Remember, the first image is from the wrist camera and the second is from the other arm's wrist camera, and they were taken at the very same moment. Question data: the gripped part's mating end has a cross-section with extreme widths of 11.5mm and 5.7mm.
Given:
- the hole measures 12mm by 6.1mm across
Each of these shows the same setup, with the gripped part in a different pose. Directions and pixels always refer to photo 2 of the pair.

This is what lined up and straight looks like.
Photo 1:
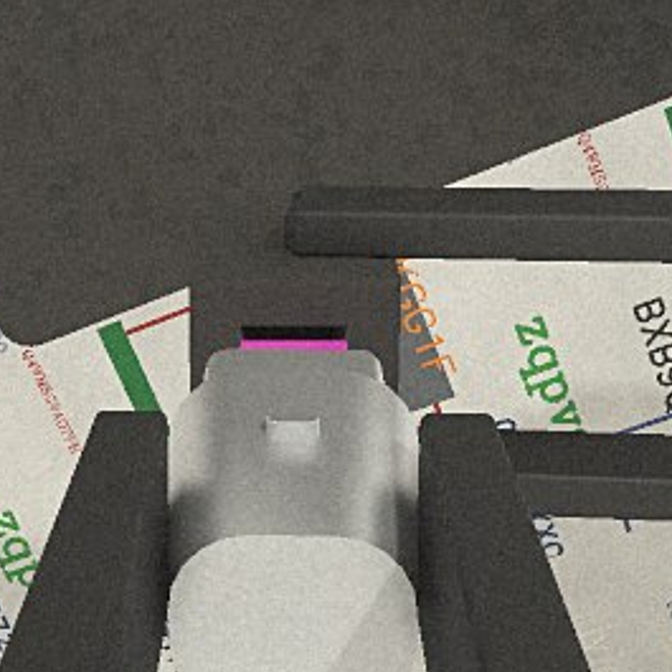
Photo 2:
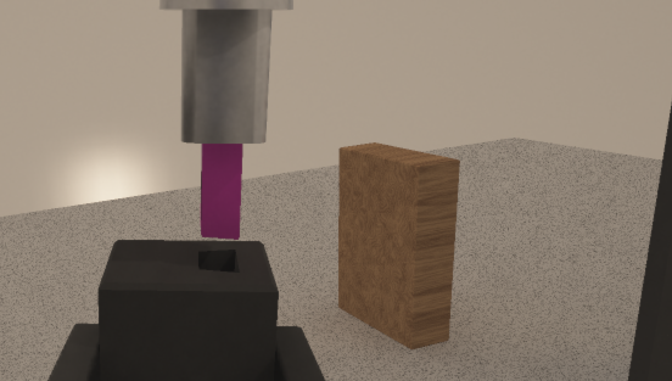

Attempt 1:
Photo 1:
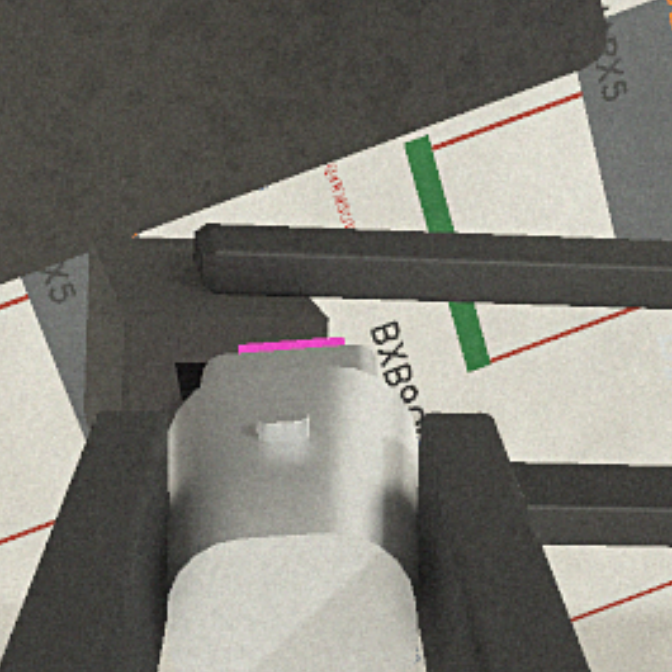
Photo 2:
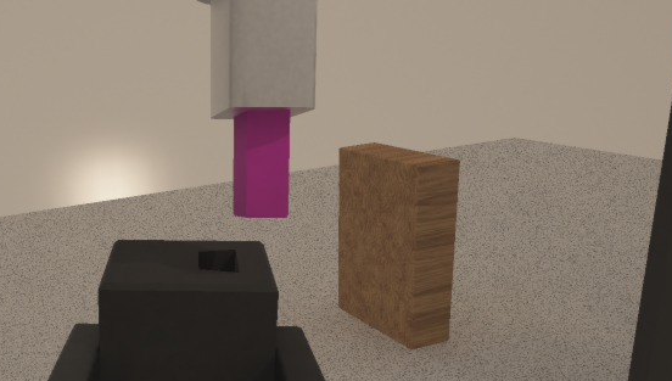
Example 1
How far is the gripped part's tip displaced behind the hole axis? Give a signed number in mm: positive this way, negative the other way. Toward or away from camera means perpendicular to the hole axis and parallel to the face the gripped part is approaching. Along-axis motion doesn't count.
-5.4
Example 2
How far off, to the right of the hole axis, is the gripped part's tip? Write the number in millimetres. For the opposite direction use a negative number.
+5.9
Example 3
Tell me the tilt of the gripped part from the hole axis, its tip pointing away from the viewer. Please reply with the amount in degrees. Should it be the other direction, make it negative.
-12
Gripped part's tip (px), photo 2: (258,216)
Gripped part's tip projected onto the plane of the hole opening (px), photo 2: (255,272)

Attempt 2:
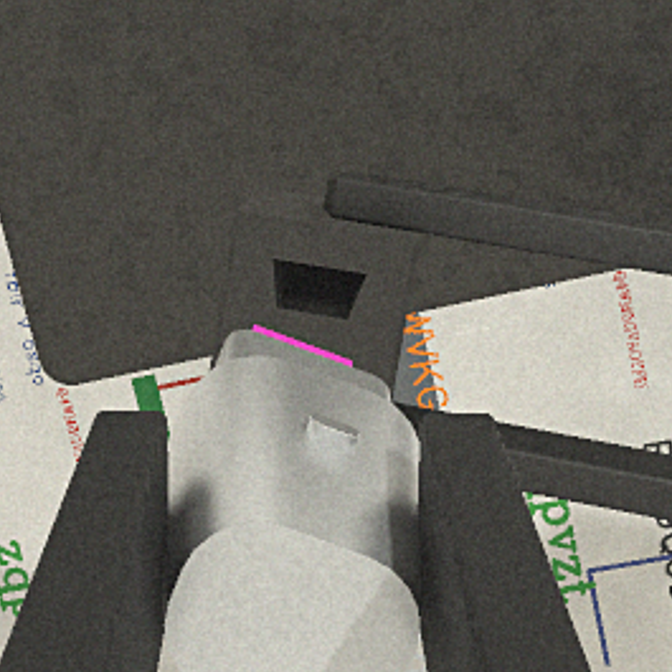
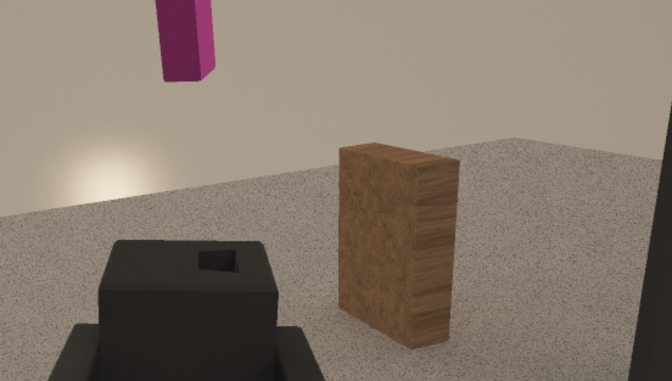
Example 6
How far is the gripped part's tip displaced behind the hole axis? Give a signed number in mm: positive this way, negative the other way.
+0.3
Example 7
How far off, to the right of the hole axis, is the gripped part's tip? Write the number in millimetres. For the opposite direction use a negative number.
-4.8
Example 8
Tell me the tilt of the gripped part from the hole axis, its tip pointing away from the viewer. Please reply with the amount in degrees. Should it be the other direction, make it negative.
+4
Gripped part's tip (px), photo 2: (189,75)
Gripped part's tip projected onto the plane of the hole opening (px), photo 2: (187,259)

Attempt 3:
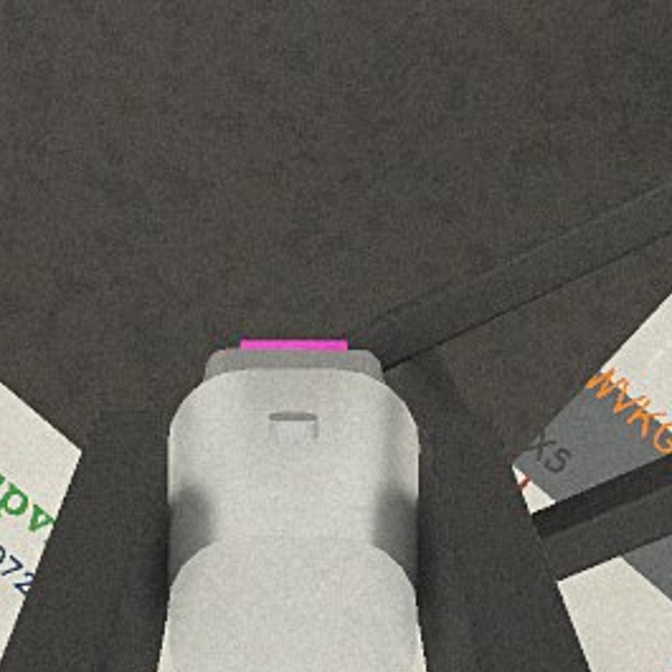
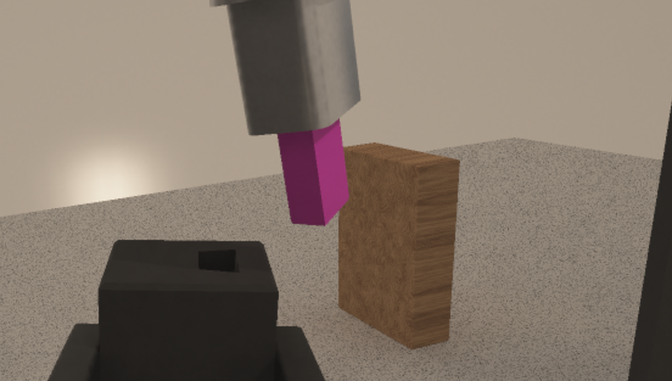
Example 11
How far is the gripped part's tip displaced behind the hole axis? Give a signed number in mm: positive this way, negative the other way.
-1.1
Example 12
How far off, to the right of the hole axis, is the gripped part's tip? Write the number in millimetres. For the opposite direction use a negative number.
+15.1
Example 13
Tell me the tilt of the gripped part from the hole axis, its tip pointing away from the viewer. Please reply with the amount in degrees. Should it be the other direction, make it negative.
+5
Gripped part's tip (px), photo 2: (319,213)
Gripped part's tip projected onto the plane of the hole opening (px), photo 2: (315,266)

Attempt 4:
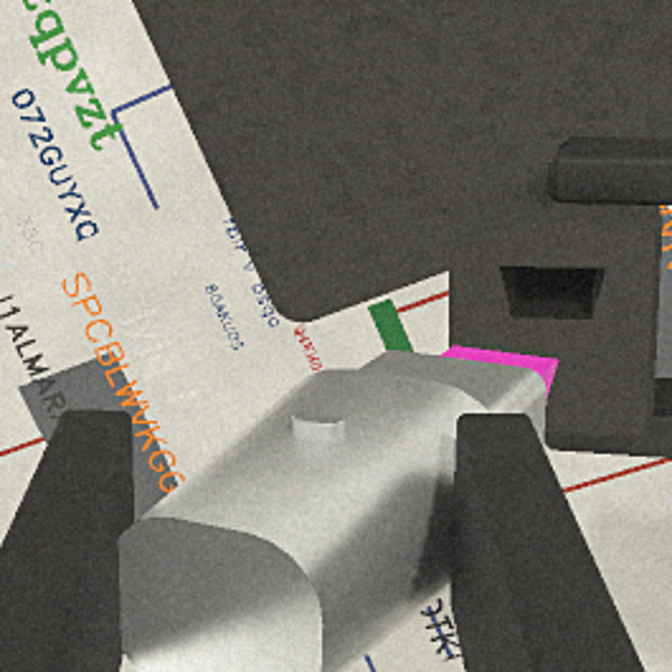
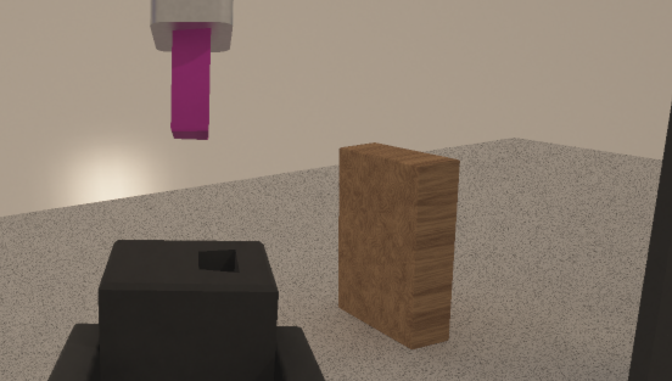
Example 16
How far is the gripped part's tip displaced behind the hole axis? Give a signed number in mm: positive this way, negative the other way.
+4.1
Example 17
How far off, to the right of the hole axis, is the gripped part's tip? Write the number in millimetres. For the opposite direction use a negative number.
-4.7
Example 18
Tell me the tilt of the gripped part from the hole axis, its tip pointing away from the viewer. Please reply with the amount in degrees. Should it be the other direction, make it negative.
-16
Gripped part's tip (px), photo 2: (190,135)
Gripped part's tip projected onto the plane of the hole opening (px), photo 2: (188,252)

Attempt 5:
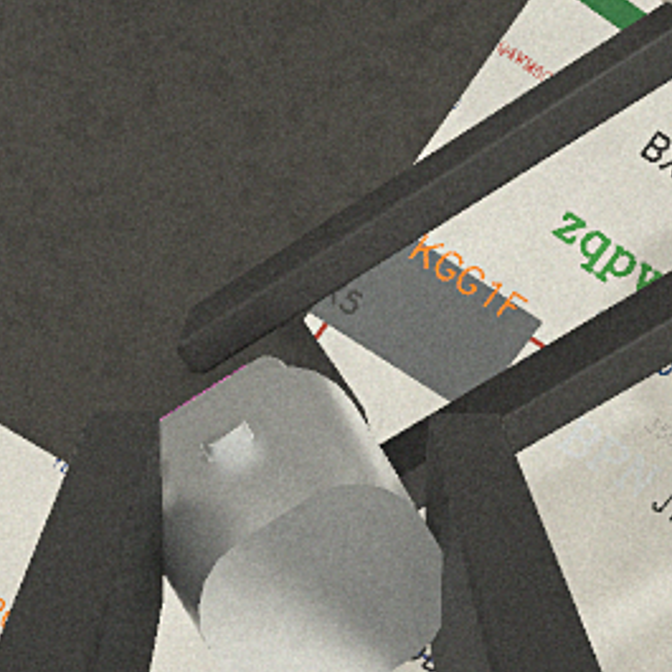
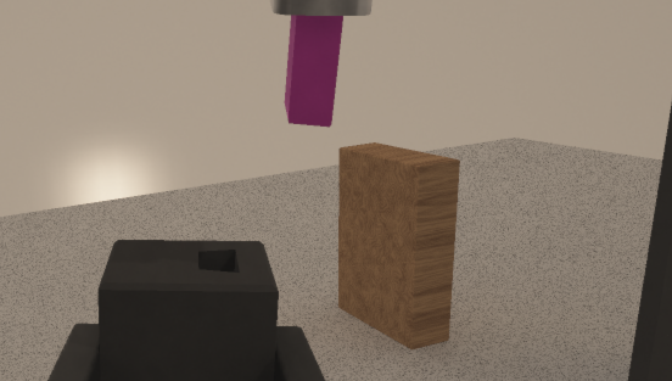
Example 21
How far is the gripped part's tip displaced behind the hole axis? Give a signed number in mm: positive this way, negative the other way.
-3.5
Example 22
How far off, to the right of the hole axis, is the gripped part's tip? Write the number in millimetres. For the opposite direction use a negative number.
+12.0
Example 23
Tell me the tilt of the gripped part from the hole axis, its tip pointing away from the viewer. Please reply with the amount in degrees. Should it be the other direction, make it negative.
+9
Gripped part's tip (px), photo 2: (306,115)
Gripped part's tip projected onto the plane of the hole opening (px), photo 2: (295,270)
